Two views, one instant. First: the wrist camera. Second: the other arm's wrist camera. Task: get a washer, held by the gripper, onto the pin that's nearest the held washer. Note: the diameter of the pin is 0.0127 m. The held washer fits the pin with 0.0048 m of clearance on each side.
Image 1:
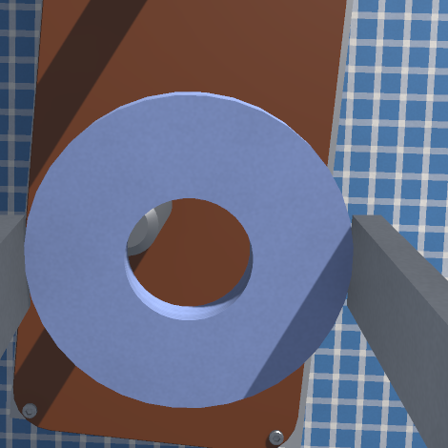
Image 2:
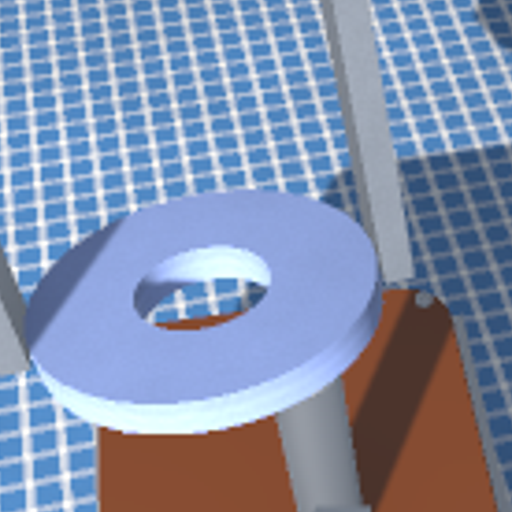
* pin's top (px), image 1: (126, 225)
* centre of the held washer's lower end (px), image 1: (188, 249)
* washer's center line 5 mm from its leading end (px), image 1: (188, 258)
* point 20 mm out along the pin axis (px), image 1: (111, 239)
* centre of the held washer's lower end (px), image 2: (211, 318)
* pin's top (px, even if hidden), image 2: (301, 361)
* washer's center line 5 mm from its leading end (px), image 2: (204, 294)
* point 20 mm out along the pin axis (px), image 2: (285, 278)
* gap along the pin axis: 11.8 mm
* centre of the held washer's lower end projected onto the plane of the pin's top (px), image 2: (224, 366)
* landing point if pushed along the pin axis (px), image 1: (190, 240)
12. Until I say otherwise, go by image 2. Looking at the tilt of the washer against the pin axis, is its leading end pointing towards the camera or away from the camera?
towards
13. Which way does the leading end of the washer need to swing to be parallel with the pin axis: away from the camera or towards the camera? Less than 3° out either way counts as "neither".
away
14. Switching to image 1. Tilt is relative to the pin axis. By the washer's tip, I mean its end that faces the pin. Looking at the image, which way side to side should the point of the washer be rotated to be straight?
Right
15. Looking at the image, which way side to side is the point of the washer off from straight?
Left
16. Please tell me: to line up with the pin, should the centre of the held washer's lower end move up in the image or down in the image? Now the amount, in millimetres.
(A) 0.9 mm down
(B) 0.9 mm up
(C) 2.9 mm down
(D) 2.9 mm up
D
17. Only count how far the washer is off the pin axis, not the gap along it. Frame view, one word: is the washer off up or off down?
down
